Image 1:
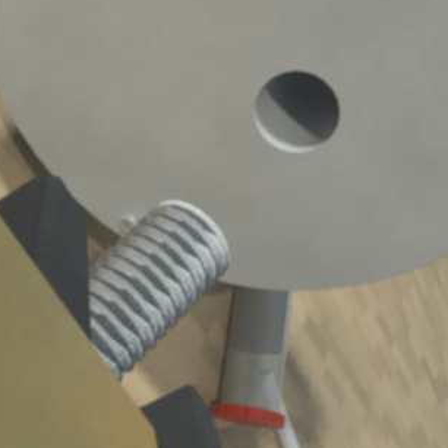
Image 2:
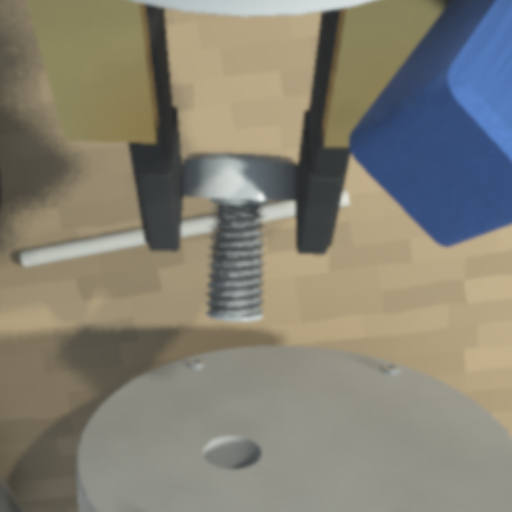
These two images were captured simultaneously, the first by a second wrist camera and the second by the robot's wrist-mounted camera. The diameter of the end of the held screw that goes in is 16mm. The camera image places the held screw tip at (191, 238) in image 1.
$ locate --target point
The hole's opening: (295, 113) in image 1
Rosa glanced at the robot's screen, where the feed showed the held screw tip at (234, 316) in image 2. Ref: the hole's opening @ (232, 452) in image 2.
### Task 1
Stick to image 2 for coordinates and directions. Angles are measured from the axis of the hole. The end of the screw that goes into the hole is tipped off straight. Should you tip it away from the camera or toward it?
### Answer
away
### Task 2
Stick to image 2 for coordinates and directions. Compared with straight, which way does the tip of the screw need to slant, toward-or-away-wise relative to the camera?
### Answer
Away from the camera
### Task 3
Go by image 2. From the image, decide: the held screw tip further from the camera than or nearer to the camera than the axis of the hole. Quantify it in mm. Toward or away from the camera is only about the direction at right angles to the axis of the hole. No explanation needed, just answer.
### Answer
further, 4.0 mm
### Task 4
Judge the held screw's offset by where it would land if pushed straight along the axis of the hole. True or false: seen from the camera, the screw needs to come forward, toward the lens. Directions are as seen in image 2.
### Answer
True
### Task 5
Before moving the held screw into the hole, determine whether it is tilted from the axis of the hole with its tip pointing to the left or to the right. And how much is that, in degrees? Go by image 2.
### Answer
left, 1.1°
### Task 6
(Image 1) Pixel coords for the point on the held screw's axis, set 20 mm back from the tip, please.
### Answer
(110, 317)
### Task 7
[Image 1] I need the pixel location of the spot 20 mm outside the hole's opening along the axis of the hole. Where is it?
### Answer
(256, 169)
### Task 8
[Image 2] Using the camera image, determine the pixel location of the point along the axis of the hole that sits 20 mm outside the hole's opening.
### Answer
(233, 387)
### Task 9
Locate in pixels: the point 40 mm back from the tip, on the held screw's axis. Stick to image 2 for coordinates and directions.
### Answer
(240, 166)
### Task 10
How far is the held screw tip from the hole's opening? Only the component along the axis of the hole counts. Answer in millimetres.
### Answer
39.1 mm
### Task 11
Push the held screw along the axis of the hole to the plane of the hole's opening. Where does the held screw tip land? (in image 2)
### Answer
(231, 444)
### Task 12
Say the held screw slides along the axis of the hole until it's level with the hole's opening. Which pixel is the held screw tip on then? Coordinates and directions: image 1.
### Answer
(276, 121)
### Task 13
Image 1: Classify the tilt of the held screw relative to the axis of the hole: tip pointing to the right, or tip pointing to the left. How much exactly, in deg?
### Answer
right, 8.2°
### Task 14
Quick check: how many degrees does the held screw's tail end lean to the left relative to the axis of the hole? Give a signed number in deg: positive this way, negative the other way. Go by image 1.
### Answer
8.2
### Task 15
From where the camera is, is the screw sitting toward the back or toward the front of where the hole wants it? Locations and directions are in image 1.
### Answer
back
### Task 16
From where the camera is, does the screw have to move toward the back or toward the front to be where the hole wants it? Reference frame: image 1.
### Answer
front
